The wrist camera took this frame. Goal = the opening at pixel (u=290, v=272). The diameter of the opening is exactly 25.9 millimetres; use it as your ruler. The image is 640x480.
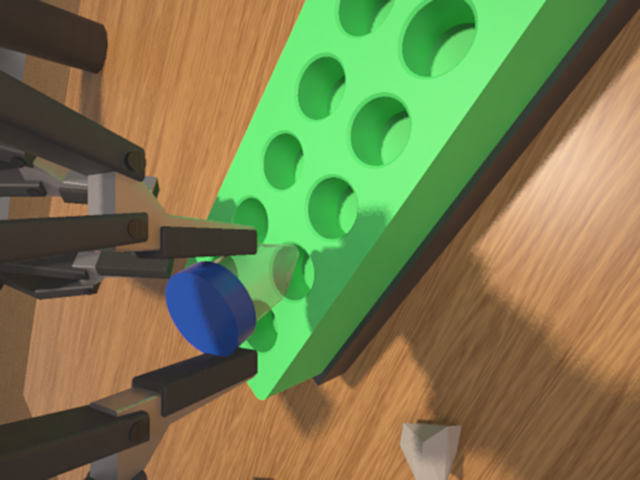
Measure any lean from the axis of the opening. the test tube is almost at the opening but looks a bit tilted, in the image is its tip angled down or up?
its tip is angled up.

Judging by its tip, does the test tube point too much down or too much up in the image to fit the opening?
up

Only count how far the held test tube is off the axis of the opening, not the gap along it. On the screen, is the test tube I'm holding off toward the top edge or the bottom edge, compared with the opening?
top

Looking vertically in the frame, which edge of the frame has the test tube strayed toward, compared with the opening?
The top edge

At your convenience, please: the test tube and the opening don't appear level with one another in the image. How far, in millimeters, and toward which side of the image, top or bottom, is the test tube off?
Toward the top, 8.9 mm

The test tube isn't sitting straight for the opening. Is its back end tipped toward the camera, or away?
Toward

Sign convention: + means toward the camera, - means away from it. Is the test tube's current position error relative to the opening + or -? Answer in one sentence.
The error is +.
